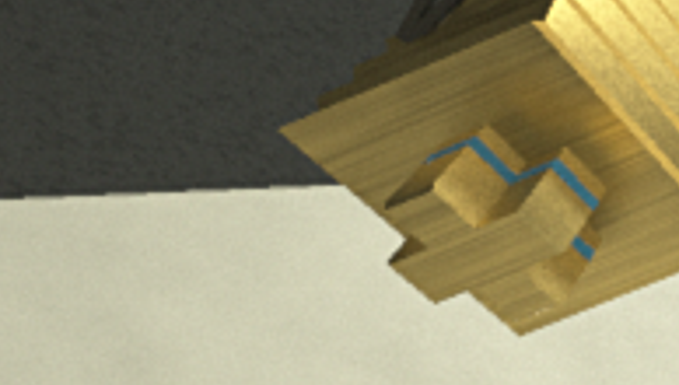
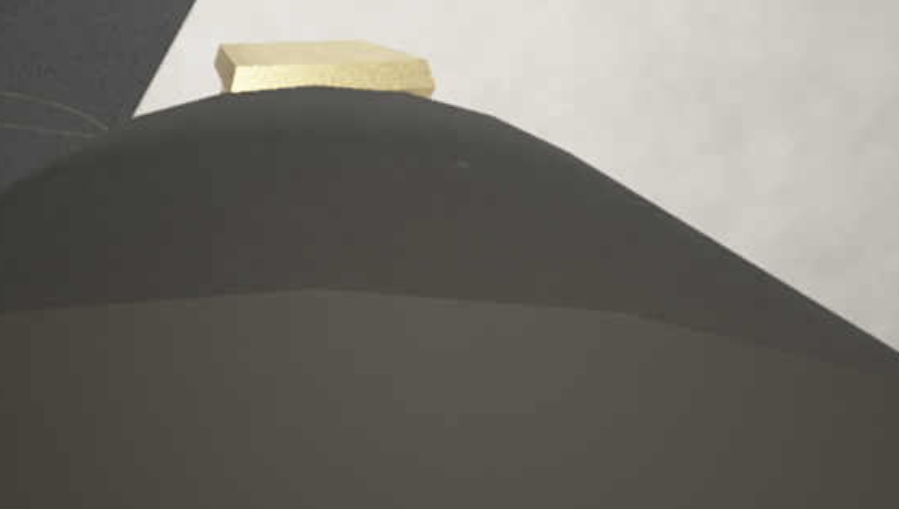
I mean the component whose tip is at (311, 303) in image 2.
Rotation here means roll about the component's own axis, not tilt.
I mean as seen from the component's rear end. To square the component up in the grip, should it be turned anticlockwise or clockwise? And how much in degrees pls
15 degrees clockwise
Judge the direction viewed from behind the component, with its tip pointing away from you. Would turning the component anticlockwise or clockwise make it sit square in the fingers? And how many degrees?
15 degrees clockwise
